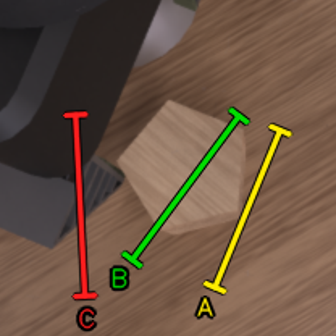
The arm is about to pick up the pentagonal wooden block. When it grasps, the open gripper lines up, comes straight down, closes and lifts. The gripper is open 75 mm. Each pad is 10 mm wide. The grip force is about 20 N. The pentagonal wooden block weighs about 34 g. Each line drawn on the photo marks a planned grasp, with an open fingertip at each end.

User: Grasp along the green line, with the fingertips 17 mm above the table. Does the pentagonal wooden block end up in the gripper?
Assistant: Yes.
